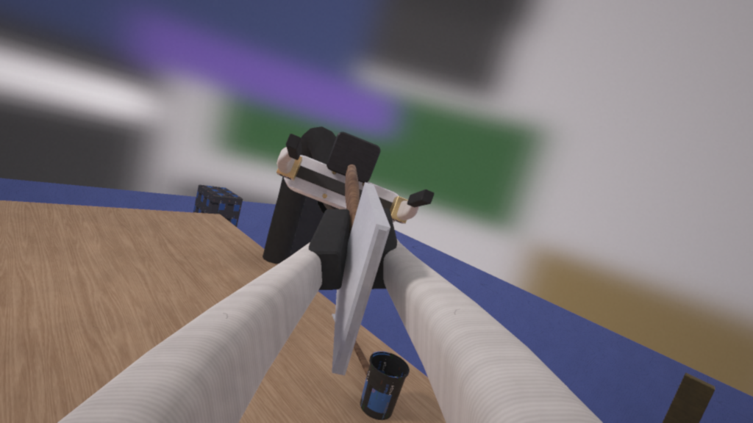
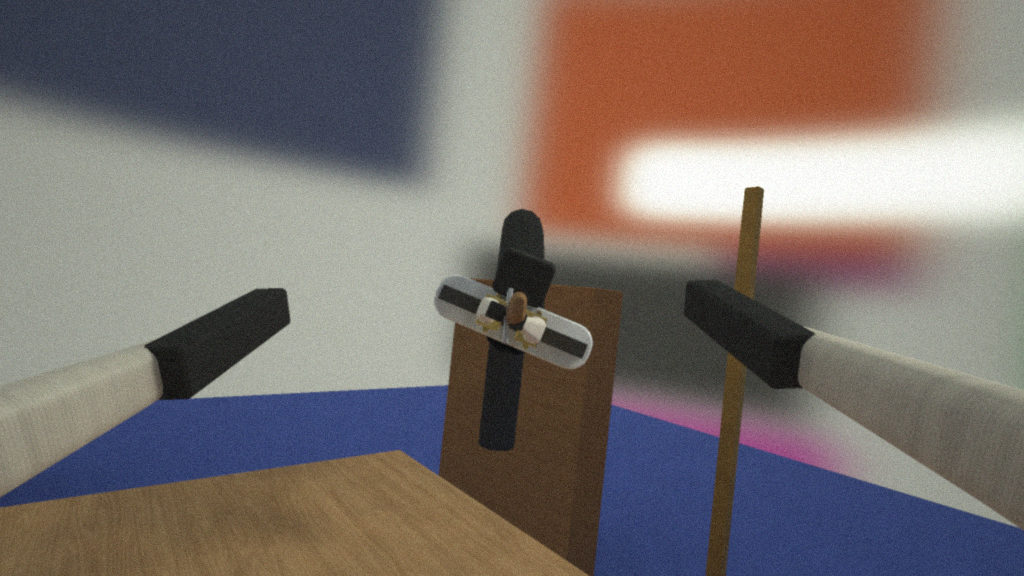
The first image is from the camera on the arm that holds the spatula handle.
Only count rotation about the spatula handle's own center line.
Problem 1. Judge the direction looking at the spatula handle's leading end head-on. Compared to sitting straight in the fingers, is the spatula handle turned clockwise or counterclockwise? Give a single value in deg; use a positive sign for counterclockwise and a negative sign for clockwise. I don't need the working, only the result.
17
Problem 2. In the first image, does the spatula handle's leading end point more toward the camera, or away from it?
away
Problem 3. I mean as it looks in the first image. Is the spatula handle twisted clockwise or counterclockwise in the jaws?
clockwise
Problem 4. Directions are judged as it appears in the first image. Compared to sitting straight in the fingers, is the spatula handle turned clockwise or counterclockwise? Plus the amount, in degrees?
17 degrees clockwise
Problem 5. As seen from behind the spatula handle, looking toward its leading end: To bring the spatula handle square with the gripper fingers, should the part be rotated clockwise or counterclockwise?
counterclockwise
